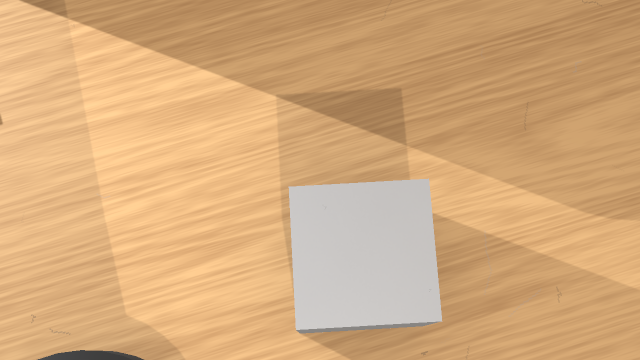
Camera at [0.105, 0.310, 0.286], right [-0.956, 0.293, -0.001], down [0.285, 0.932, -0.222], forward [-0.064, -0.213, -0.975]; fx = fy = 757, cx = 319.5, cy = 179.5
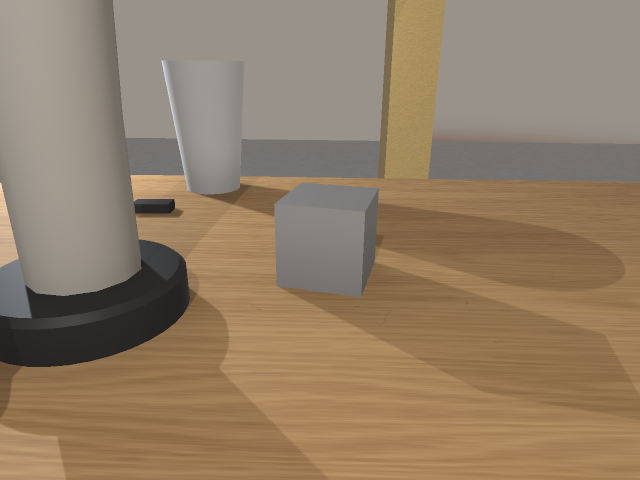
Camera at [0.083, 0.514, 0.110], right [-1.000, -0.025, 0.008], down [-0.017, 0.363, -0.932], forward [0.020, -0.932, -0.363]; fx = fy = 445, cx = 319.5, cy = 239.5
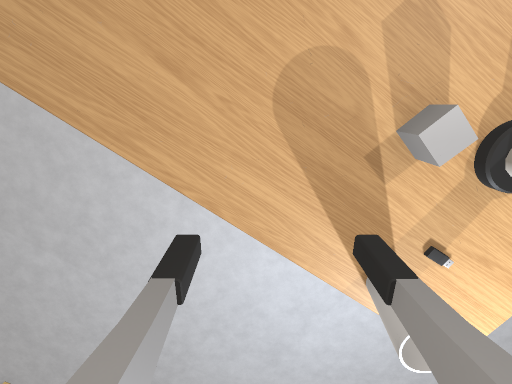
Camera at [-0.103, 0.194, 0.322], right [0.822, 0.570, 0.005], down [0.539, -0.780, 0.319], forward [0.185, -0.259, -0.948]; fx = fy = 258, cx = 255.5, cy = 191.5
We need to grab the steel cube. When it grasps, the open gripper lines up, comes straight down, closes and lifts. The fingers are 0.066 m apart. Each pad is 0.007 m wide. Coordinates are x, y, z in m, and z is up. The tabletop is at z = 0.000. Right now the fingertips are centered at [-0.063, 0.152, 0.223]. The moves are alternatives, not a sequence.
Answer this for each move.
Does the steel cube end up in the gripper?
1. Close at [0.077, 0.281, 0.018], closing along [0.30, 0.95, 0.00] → Yes
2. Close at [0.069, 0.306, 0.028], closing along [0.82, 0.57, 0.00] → No
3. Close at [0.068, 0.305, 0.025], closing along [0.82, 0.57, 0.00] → No
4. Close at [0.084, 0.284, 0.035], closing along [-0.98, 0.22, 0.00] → Yes
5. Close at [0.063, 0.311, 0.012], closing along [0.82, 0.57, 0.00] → No
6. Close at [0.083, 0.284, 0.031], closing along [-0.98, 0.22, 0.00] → Yes
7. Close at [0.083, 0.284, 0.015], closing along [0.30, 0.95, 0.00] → Yes
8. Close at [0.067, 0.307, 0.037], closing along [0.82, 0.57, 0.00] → No
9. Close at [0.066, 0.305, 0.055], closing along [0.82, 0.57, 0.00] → No
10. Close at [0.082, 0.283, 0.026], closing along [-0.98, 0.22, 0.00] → Yes
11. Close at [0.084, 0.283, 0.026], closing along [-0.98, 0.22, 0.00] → Yes
